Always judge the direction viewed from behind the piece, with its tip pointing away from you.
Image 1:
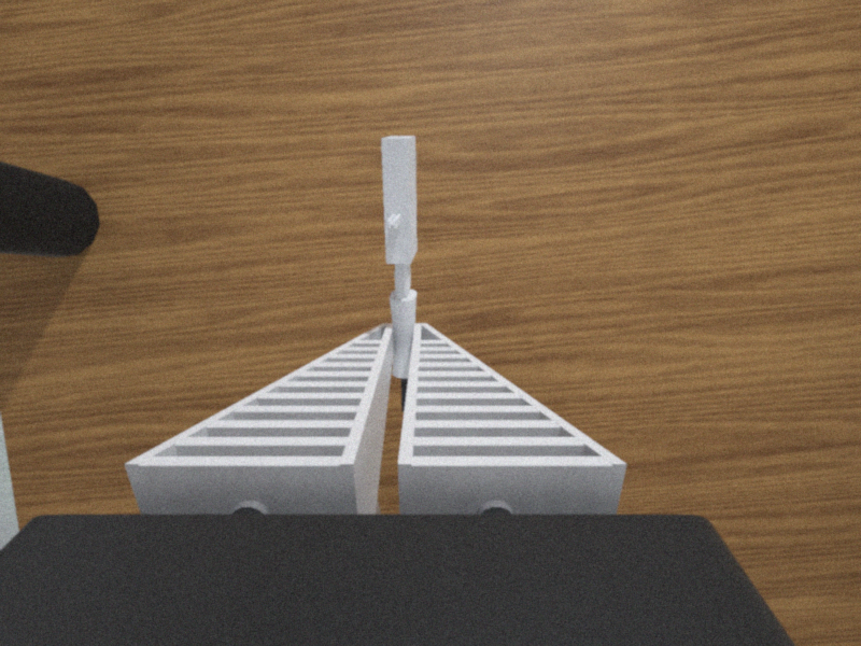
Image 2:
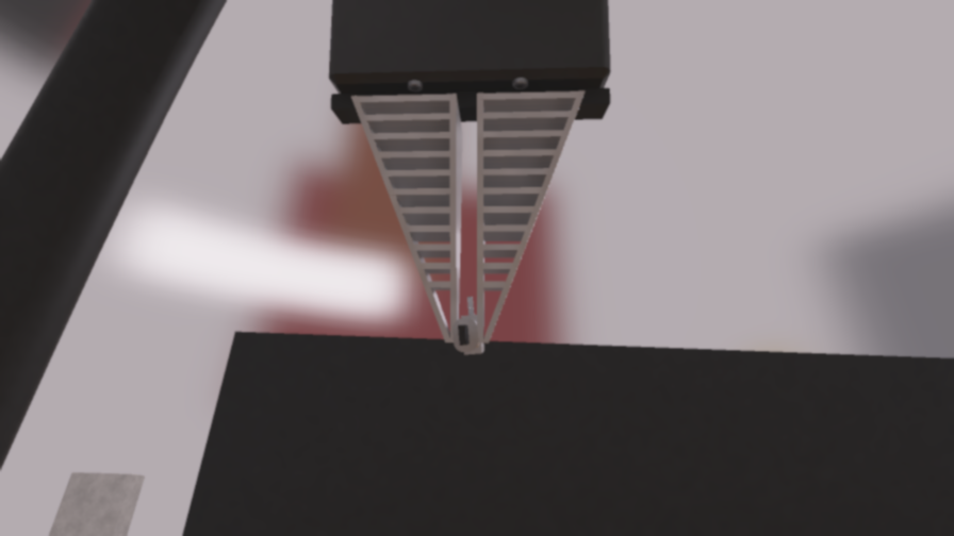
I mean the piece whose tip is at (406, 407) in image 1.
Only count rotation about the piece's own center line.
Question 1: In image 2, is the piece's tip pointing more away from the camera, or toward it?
toward
